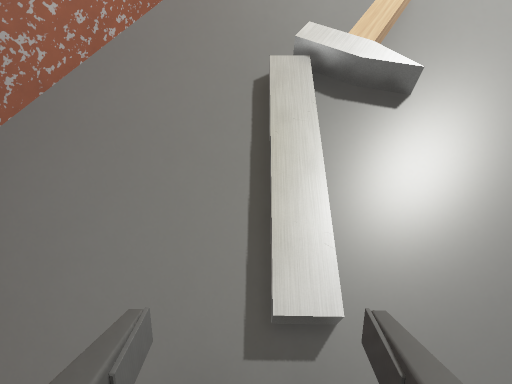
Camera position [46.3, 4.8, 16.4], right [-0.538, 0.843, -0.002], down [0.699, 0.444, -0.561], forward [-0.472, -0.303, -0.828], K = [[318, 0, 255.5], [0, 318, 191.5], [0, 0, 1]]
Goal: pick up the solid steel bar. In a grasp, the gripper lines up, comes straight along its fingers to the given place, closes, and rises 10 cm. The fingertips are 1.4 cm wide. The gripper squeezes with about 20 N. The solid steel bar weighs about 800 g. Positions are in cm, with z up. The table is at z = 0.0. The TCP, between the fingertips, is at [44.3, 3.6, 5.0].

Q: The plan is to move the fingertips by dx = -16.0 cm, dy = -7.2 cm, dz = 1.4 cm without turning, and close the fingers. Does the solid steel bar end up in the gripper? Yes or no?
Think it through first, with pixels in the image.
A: Open fingertips: [239, 15] and [356, 15]
Their height above the table: 6.4 cm
Way in: clear.
Between the pads: nothing. They close 5.5 cm to the side of it.
Answer: No

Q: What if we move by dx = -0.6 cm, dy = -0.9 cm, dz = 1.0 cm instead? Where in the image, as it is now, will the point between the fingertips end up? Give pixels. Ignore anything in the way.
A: [243, 286]

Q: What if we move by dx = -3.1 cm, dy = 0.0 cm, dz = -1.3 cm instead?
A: [296, 264]
